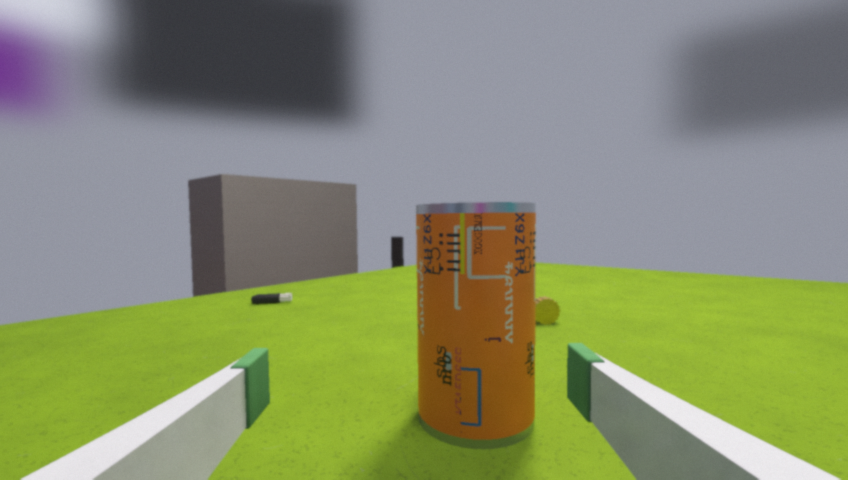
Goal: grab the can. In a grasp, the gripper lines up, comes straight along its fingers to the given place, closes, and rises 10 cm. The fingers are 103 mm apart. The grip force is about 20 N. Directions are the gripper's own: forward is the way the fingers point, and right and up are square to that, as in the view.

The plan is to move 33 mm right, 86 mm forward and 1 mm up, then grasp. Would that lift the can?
Yes

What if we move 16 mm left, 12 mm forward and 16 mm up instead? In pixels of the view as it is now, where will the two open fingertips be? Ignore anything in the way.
[236, 320] and [511, 316]

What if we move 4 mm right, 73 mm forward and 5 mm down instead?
[329, 330] and [522, 327]
